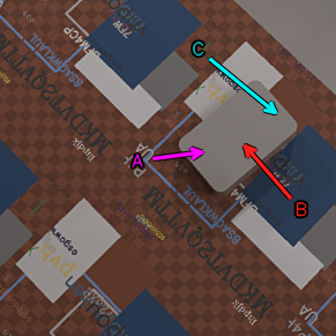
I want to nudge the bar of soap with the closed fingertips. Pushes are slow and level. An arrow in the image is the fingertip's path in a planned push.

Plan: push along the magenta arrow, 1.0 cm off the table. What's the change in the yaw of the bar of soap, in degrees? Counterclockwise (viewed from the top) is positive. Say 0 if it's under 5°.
0
